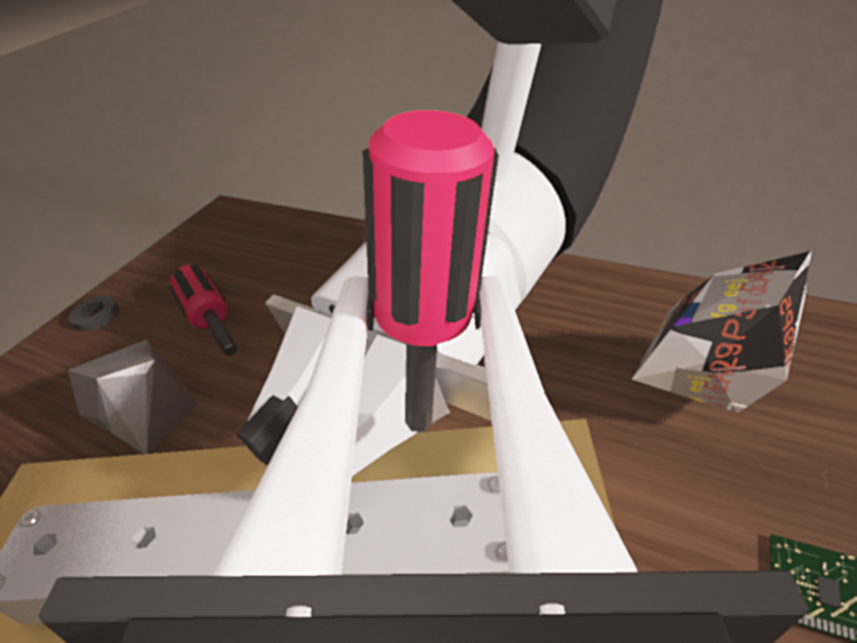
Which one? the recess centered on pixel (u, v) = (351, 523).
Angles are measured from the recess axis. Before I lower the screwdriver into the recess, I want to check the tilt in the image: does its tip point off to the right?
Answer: No
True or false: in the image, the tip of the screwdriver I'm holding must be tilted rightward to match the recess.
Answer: True
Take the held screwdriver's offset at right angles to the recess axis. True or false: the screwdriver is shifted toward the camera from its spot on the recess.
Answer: False
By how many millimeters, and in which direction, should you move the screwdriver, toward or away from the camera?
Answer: 2.7 mm toward the camera
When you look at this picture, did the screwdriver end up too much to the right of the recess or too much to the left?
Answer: right
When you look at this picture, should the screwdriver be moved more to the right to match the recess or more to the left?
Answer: left
